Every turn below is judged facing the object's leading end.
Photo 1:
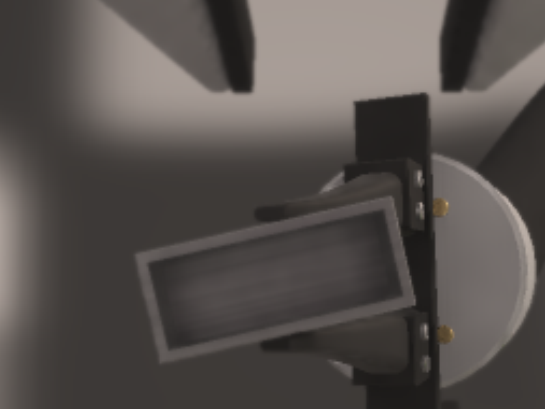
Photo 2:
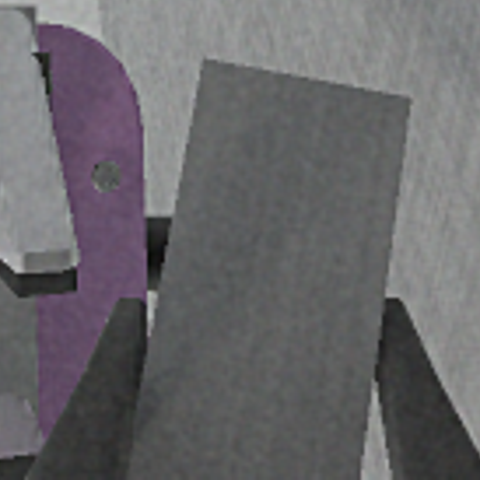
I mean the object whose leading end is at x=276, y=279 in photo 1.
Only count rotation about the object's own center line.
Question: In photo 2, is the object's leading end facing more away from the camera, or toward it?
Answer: Away

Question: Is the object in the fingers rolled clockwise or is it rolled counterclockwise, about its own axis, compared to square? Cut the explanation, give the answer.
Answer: Counterclockwise
